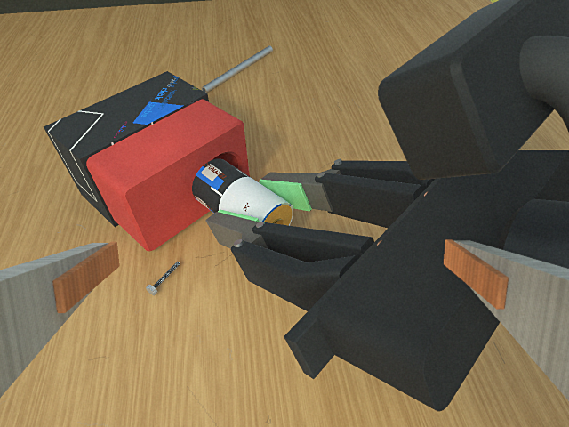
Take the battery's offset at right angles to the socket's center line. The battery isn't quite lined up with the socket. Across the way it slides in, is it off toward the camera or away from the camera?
toward

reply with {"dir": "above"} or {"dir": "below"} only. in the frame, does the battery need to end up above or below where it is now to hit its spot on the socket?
{"dir": "above"}

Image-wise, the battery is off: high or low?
Low
